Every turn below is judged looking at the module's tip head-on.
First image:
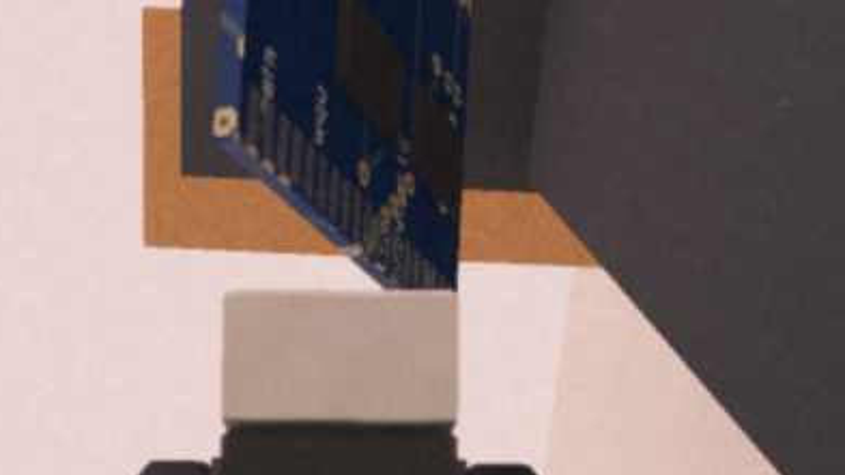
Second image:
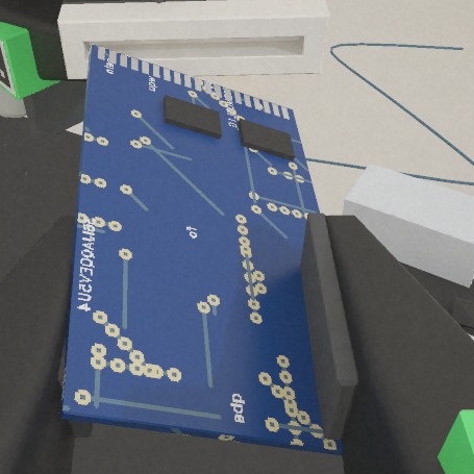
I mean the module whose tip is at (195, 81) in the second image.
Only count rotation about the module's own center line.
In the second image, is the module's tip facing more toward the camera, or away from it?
Away
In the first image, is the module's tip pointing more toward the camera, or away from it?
Toward
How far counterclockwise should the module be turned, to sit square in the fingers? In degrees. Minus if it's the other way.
-24
